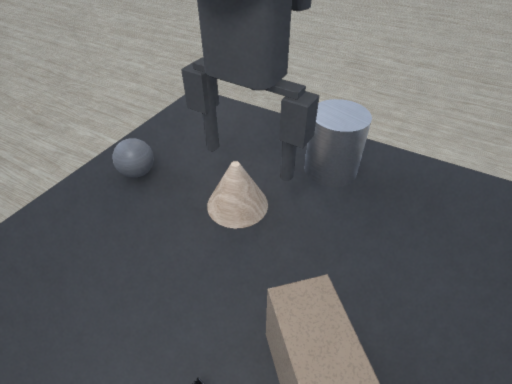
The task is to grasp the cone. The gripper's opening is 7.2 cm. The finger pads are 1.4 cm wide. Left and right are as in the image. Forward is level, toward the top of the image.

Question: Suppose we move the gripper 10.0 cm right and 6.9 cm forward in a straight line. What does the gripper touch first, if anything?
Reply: The steel cylinder
